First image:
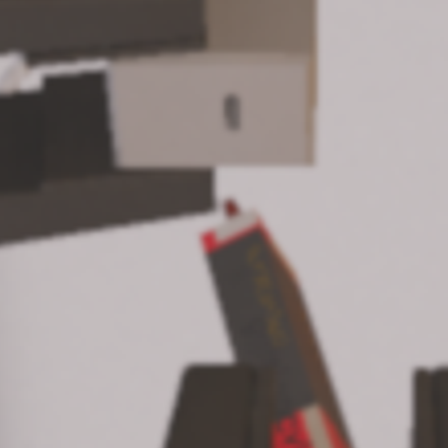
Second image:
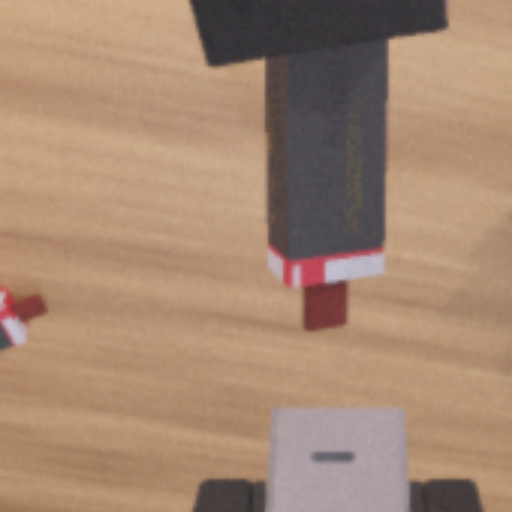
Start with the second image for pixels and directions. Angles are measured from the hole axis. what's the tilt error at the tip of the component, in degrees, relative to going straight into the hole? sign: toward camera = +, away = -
+14°
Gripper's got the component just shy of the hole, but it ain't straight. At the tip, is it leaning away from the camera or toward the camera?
Toward
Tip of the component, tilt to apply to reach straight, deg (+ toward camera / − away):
-14°
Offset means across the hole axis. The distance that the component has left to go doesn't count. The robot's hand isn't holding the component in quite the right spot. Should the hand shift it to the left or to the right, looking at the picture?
It should shift it to the right.
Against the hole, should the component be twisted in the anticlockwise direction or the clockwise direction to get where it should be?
clockwise
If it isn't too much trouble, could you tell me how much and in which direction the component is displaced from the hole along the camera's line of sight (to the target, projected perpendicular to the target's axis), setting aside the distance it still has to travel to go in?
1.2 mm away from the camera
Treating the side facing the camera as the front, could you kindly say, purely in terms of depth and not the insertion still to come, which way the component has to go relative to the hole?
Toward the front
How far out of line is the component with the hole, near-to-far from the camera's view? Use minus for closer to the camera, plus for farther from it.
+1.2 mm
